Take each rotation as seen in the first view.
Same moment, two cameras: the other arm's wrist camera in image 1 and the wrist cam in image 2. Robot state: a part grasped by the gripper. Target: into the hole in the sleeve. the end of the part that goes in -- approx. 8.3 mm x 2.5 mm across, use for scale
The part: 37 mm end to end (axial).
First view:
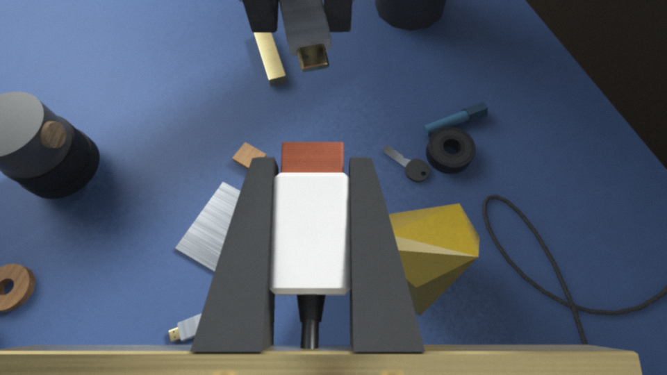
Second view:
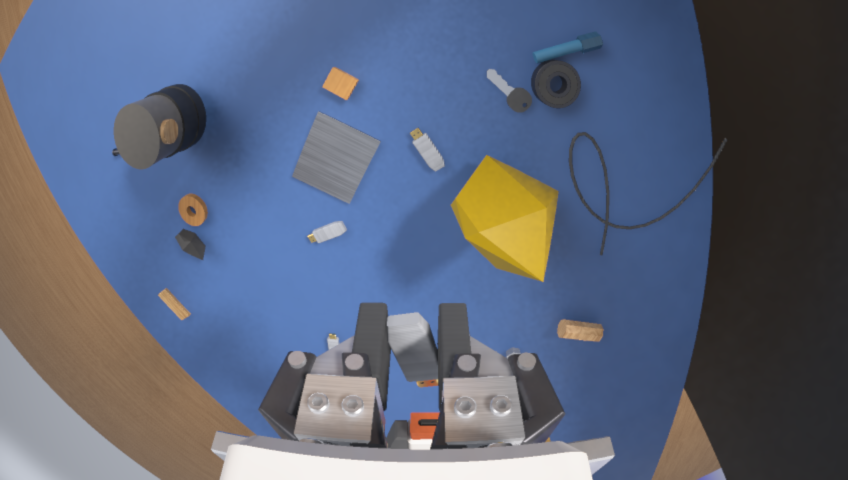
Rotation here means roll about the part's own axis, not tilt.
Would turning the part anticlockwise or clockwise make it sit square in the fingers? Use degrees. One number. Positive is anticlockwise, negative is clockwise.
0
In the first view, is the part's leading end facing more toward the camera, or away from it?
toward
